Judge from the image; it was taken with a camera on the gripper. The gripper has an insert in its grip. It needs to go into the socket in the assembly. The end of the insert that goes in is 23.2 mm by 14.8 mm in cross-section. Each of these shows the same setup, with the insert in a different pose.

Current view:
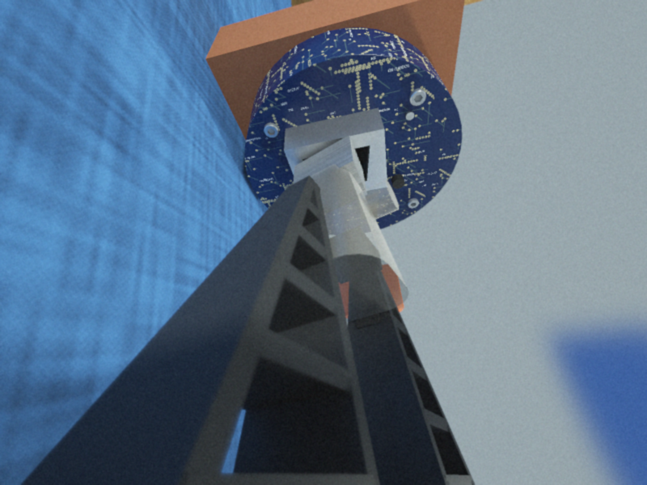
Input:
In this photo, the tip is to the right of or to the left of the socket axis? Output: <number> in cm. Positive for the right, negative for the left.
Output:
-0.29

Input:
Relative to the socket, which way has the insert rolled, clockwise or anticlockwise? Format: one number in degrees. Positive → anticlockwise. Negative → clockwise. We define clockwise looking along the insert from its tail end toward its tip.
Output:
+20
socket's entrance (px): [339, 169]
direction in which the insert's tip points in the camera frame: [-0.03, -0.77, 0.64]

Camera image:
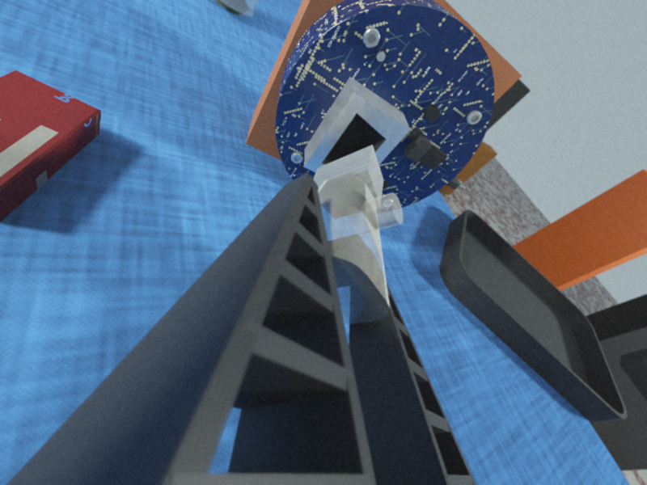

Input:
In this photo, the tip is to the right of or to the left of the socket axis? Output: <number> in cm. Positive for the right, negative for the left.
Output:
-0.20

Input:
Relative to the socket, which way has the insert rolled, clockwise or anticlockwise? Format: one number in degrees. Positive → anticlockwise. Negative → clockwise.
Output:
-26
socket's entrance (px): [354, 149]
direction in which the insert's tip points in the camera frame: [0.21, -0.74, 0.64]

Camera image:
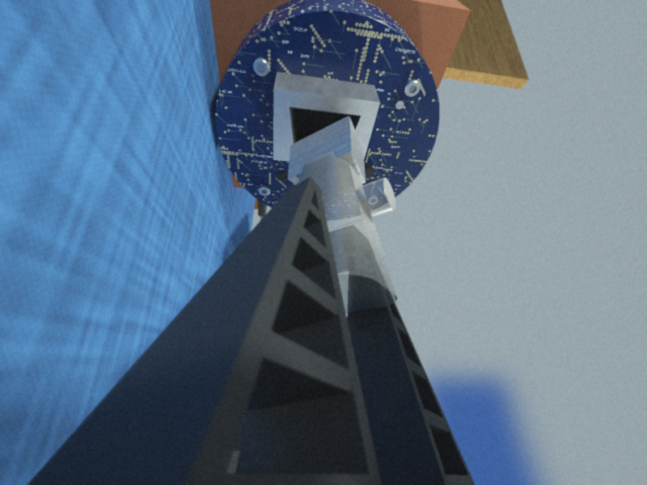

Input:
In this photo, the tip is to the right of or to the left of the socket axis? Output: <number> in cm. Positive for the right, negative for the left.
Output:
+0.23

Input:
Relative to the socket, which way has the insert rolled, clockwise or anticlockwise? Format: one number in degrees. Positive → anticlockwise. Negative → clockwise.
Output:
+40
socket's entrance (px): [322, 133]
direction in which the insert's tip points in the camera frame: [0.00, -0.88, 0.47]
